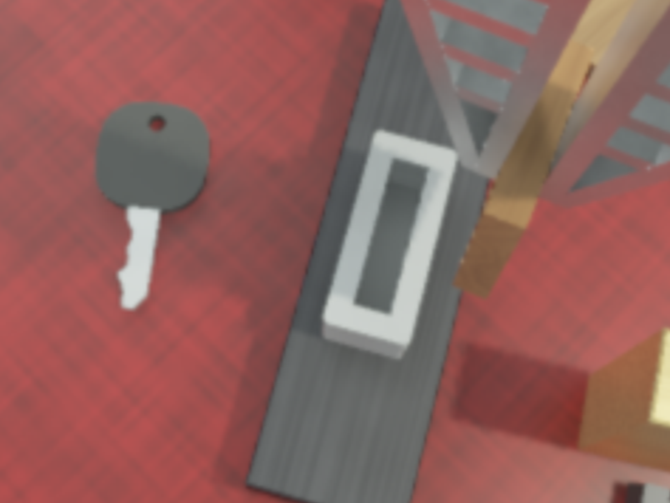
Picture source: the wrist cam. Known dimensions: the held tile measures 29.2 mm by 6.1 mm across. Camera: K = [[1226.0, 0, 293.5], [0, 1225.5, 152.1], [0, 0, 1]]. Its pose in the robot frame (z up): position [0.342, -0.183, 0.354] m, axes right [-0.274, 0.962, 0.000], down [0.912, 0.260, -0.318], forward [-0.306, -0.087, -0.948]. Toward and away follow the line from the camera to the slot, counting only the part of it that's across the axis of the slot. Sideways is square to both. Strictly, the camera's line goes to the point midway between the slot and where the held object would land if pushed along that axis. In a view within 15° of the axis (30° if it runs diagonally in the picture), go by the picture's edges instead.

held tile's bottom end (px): [499, 215]
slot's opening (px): [391, 234]
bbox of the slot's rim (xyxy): [352, 156, 430, 316]
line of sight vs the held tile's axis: 20°
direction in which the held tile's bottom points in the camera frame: [0.01, 0.35, 0.94]
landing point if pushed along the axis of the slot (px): [475, 256]
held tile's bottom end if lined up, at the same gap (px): [404, 191]

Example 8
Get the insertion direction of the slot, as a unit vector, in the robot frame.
[0.00, 0.00, -1.00]

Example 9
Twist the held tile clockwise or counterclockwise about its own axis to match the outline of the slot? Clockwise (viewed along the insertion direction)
counterclockwise

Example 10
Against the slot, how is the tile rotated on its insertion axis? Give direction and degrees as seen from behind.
Clockwise 8°

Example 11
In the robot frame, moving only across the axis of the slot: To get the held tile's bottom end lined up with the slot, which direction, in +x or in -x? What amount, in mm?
+x, 0.3 mm

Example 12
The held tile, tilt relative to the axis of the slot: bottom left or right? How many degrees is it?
right, 2°

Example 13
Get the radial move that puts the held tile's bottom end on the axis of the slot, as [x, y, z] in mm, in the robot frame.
[0.3, -16.5, 0.0]

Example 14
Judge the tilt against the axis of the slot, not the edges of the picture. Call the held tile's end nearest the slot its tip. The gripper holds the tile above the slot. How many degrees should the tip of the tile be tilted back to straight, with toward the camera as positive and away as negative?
-2°

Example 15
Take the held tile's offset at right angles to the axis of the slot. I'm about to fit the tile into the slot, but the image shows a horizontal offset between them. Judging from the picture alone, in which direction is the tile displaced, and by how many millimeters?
Right, 16.2 mm.

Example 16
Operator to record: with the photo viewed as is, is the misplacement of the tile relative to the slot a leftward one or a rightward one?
Rightward
